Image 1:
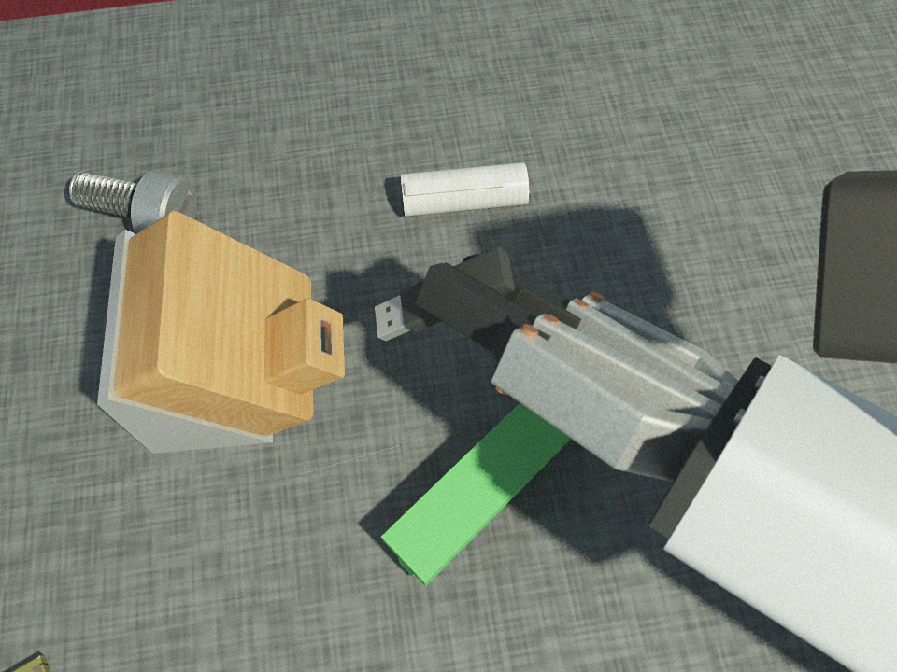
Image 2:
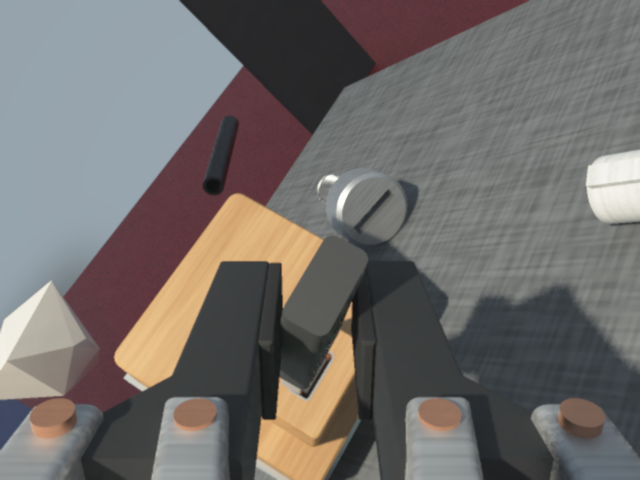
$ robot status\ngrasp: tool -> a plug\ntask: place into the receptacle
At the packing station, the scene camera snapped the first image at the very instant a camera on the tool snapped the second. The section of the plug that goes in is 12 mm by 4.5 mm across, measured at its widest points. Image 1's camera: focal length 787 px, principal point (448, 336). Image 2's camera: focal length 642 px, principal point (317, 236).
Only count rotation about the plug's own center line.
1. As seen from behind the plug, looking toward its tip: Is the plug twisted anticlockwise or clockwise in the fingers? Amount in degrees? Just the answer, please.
clockwise, 29°
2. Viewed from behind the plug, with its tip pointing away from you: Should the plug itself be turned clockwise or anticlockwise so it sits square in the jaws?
anticlockwise
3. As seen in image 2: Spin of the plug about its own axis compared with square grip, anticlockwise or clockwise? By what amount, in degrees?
clockwise, 29°
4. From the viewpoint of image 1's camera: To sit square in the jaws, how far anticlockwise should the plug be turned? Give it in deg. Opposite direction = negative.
29
